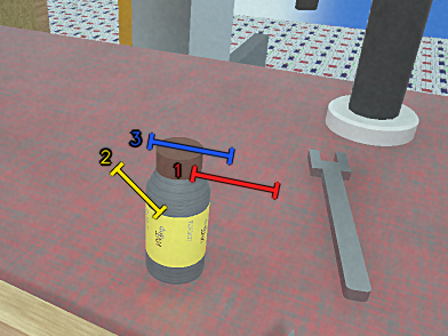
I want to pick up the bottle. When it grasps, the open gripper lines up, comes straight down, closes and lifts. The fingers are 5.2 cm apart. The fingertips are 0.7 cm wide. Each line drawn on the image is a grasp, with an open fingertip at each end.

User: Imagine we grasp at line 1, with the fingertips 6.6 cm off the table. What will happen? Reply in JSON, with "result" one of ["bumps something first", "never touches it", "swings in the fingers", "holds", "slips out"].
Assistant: {"result": "bumps something first"}
